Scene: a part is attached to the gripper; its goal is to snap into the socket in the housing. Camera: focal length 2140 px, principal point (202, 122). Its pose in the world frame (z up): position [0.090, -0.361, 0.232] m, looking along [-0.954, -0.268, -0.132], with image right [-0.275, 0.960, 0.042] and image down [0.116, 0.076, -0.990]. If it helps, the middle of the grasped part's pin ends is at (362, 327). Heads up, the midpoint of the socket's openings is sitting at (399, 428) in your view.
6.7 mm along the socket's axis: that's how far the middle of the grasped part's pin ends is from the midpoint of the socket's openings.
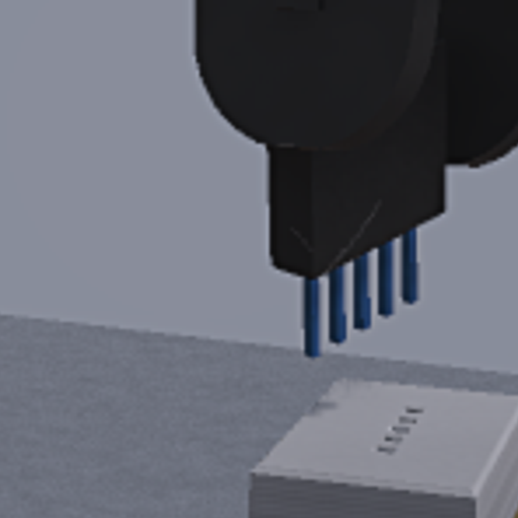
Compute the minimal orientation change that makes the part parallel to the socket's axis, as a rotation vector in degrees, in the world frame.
[0, -13, 0]

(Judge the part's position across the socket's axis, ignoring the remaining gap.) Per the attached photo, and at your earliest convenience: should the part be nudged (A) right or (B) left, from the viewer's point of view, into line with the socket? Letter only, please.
A

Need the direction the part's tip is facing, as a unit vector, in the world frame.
[-0.23, 0.02, -0.97]

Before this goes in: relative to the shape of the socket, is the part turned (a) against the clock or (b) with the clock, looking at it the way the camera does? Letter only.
b

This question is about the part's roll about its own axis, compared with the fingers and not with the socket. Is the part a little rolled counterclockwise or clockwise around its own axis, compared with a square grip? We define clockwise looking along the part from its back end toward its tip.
clockwise

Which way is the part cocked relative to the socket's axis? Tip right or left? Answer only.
right

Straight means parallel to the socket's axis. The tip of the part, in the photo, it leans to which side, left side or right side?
right

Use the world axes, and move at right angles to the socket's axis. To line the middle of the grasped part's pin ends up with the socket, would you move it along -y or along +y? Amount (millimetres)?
+y, 3 mm

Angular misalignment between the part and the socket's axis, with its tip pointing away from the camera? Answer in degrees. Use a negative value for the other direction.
+13

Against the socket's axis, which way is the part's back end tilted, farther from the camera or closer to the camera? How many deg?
closer, 13 degrees

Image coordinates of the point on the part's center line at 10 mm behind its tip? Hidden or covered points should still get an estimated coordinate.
(359, 186)

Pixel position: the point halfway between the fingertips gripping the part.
(374, 156)

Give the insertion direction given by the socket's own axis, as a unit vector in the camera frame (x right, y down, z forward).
[-0.03, 0.99, 0.13]

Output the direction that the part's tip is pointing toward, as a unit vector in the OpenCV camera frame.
[0.04, 0.94, 0.35]

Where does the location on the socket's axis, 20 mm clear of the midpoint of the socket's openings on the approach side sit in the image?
(412, 127)

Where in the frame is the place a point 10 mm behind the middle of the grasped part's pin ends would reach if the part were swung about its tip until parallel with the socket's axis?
(368, 176)

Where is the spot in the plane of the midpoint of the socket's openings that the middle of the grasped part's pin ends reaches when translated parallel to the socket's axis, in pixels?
(358, 426)

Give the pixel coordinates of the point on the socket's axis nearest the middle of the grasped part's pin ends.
(403, 329)
